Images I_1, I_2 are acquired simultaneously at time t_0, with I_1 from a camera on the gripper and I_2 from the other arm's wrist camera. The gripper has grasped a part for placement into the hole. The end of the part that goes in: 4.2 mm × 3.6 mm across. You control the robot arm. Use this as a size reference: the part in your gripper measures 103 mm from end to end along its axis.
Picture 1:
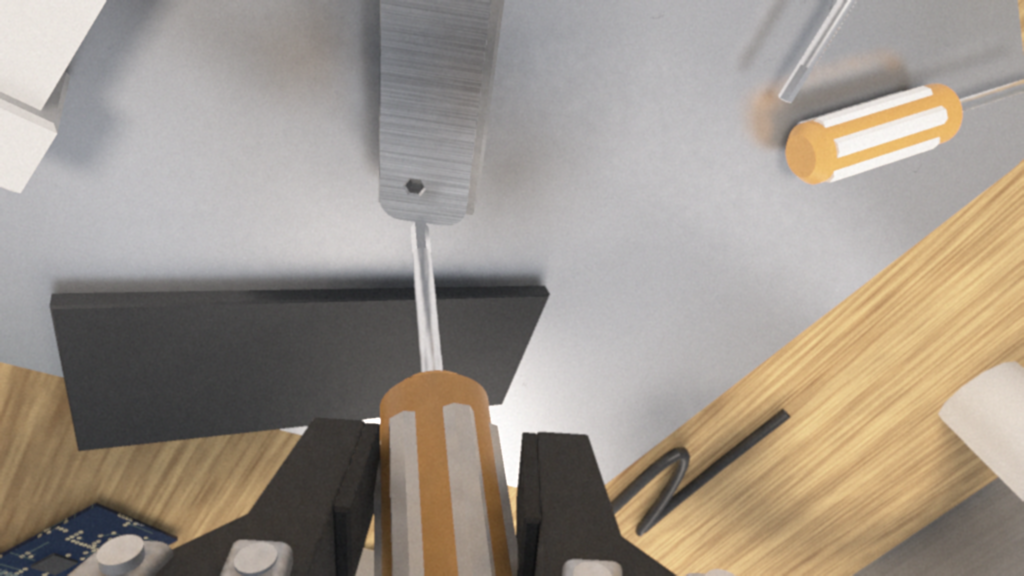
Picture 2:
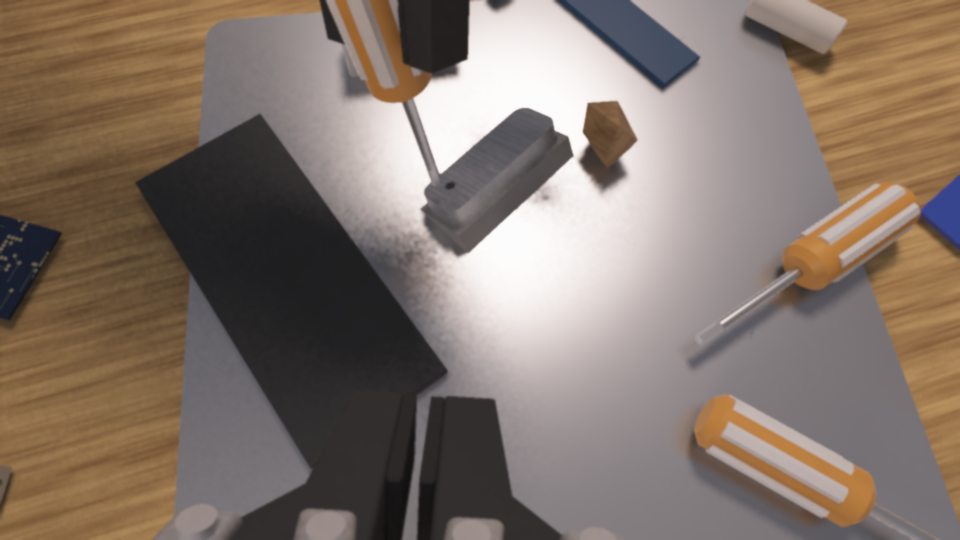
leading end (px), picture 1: [419, 227]
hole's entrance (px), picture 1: [414, 187]
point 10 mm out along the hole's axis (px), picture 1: [408, 211]
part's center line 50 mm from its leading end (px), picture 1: [433, 399]
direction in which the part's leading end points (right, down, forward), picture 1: [-0.15, -0.70, 0.70]
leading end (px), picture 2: [437, 182]
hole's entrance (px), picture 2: [449, 184]
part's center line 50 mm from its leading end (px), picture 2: [401, 82]
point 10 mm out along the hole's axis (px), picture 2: [441, 165]
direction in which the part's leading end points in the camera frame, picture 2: [0.15, 0.47, 0.87]
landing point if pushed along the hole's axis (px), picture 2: [443, 196]
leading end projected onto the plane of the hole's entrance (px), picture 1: [423, 209]

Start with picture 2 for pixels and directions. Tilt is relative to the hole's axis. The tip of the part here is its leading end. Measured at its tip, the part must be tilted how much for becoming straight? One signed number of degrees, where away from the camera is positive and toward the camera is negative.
-10.5°

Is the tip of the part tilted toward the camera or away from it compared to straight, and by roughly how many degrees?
Away from the camera, 10.5°

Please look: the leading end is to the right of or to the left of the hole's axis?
left

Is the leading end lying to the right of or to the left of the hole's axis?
left

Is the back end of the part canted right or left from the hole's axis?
right

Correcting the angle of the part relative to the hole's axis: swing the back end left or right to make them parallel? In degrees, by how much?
left, 2.8°

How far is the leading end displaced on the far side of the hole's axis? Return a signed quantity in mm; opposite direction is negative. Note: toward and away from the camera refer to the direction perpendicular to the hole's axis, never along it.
-5

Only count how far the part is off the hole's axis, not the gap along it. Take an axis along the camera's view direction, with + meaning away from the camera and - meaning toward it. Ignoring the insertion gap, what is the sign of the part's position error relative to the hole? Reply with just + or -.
-

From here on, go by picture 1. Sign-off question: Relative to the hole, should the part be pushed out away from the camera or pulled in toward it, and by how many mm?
In toward the camera, 5 mm

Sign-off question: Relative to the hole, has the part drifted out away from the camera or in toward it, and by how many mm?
Out away from the camera, 5 mm
